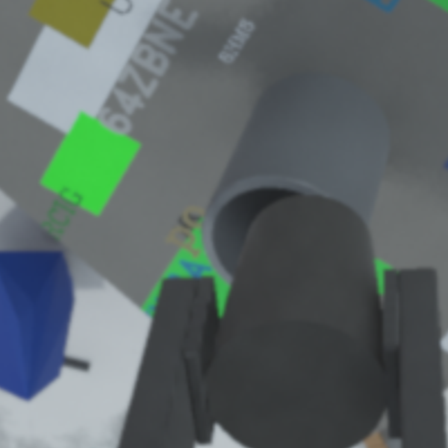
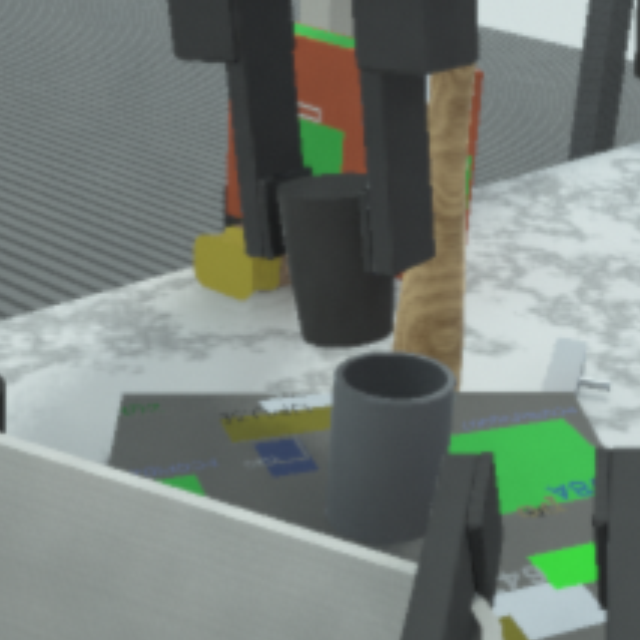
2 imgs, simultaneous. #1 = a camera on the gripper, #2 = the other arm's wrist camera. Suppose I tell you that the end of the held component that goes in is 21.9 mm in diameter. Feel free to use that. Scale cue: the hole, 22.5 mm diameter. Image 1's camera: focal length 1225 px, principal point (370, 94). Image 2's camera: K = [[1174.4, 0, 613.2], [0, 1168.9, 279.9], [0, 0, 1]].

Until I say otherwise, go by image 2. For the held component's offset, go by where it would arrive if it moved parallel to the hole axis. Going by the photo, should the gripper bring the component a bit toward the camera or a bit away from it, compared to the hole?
A bit away from the camera, 2.0 mm.
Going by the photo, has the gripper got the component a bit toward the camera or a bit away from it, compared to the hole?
A bit toward the camera, 2.0 mm.
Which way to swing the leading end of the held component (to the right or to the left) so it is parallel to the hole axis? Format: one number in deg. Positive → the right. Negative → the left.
-8
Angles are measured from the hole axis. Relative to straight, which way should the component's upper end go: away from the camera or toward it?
Its upper end should go toward the camera.
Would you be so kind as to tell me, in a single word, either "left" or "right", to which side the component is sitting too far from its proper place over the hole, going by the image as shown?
left
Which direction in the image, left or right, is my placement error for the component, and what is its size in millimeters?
Left, 10.6 mm
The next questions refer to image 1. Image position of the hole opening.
(279, 245)
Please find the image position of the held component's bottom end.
(309, 248)
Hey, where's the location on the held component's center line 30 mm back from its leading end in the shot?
(297, 383)
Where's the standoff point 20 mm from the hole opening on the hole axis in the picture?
(250, 326)
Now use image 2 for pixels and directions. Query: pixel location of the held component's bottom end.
(348, 332)
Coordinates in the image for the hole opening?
(395, 375)
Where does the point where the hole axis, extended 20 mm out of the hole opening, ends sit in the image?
(402, 290)
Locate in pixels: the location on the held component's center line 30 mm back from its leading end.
(336, 194)
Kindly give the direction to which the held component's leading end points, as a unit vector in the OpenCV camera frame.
[0.01, 0.95, 0.31]
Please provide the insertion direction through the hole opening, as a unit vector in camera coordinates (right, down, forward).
[-0.14, 0.93, 0.34]
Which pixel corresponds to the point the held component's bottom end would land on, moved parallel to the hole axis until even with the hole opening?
(345, 376)
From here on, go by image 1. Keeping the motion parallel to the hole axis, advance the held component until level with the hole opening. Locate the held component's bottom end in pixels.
(322, 208)
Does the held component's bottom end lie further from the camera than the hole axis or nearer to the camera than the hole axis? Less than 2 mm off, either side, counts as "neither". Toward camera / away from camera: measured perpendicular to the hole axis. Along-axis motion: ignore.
nearer
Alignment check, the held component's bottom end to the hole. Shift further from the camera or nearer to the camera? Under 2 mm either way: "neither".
further
